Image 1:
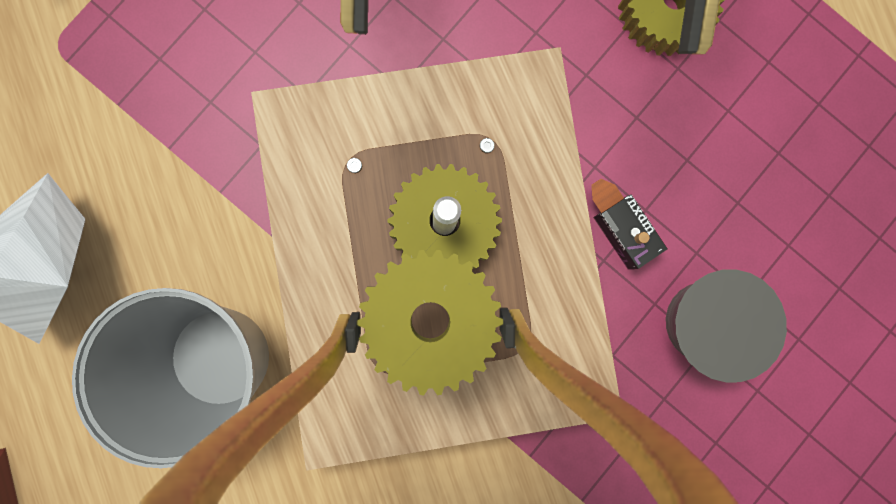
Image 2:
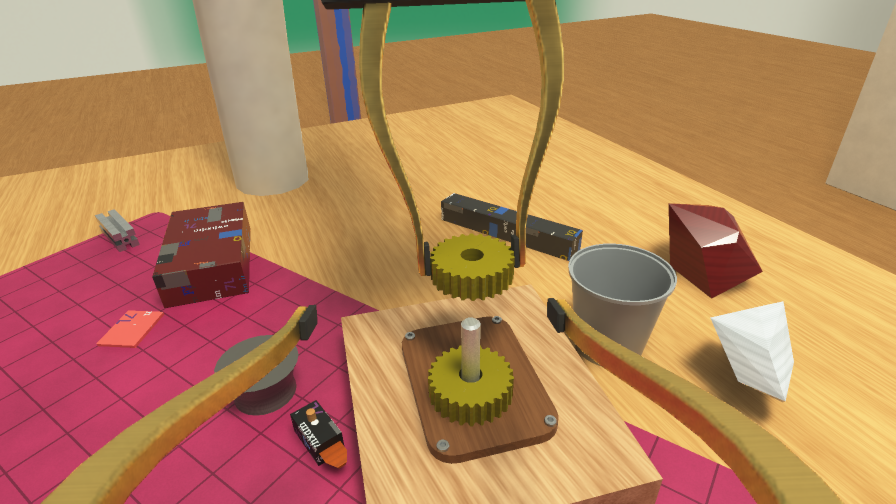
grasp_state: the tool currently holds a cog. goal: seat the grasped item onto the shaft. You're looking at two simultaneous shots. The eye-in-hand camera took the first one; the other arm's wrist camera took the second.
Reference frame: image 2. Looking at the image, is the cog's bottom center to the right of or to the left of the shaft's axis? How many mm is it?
1 mm right
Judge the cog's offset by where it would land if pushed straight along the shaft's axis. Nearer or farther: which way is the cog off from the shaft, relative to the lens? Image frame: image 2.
Farther
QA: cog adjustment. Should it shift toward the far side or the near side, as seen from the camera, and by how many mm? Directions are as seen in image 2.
Near side, 32 mm
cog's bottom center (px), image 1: x=430, y=319
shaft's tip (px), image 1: x=447, y=209
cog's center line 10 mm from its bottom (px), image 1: x=430, y=321
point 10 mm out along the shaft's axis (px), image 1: x=448, y=205
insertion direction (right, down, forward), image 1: [-0.03, 0.05, 1.00]
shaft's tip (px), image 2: x=470, y=321
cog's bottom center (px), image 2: x=472, y=276
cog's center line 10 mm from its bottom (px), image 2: x=472, y=258
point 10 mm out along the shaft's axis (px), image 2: x=470, y=302
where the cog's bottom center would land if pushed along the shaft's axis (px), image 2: x=472, y=278
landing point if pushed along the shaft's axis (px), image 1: x=430, y=319
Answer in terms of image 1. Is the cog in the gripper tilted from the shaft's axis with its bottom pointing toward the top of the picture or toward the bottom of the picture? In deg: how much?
0 deg
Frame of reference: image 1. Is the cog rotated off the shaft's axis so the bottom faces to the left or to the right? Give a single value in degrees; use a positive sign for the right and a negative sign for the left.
0
